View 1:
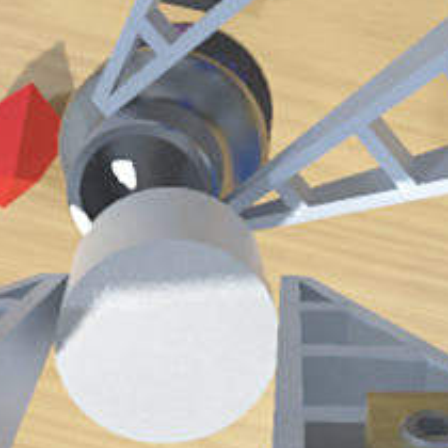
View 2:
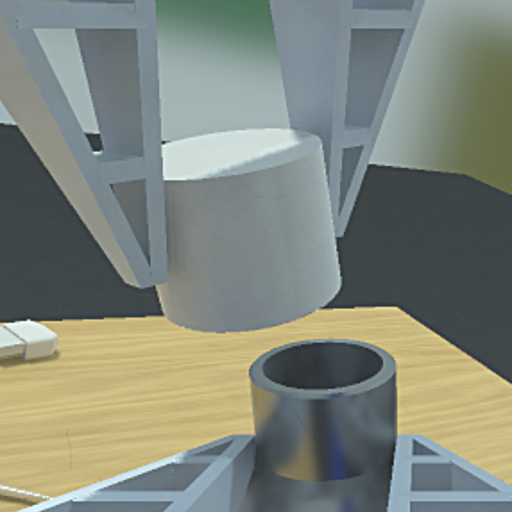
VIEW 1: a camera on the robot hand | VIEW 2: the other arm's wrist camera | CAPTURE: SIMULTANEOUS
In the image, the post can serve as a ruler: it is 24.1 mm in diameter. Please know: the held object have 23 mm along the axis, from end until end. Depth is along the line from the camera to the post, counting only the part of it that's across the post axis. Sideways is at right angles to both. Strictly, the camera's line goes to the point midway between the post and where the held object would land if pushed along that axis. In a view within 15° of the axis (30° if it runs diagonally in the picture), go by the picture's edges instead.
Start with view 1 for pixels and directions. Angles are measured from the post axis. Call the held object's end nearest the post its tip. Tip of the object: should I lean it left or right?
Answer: Right.

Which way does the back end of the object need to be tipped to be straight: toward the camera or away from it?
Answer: The back end needs to be tipped away from the camera.

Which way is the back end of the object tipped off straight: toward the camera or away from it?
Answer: The back end is tipped toward the camera.

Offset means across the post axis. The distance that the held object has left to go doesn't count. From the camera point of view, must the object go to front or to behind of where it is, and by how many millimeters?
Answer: To front, 6.3 mm

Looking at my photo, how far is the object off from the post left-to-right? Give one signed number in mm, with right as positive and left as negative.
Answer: +8.8 mm

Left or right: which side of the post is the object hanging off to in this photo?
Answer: right
